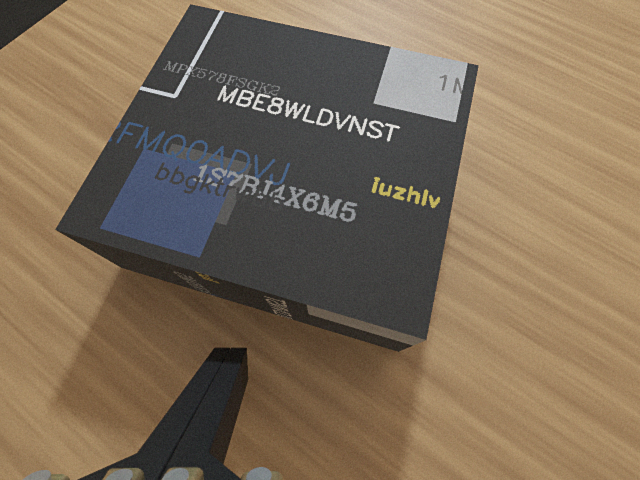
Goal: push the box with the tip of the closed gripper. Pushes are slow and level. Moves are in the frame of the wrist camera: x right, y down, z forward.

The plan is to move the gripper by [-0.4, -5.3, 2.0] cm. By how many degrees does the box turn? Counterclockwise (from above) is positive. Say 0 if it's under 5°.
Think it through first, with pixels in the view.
The push goes from [231, 364] to [232, 216].
In the view, it goes mostly up.
The center of mass is at [290, 171]. Projected to the push's height, it's at [292, 182].
The push's line passes left of the center of mass.
Pushing up, left of the center of mass, turns it clockwise.
Answer: -15

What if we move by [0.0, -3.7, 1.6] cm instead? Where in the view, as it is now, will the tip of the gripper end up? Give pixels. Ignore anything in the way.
[240, 255]
